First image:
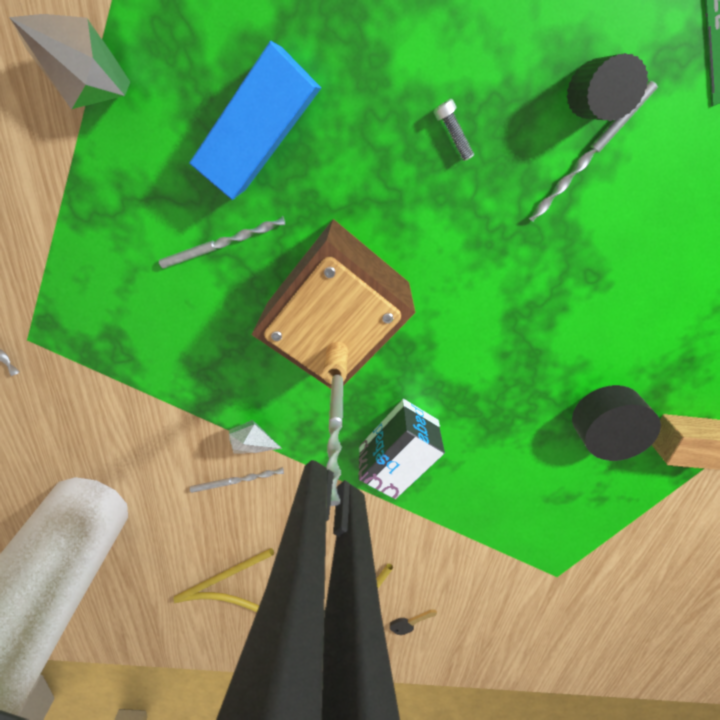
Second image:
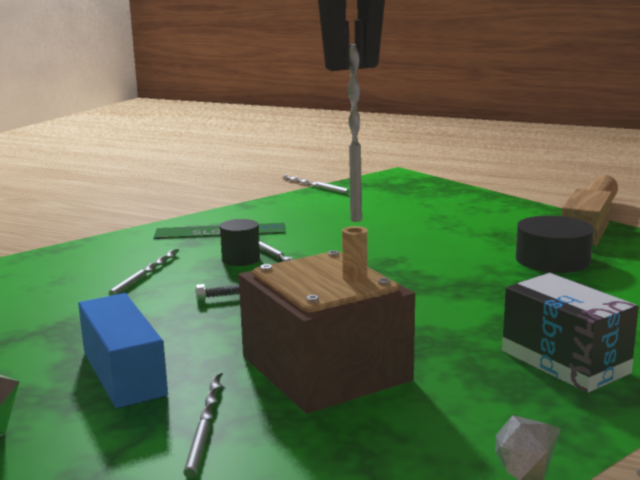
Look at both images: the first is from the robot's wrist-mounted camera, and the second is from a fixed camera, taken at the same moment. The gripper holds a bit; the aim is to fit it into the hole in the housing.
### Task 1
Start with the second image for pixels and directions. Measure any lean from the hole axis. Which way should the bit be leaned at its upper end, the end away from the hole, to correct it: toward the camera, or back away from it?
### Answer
Toward the camera
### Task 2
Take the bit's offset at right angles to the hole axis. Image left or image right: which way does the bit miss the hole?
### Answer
Image right
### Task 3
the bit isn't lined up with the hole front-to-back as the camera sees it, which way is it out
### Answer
back, away from the camera
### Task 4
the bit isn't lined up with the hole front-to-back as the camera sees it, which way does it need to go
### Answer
forward, toward the camera
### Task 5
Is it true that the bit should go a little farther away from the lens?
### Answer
No
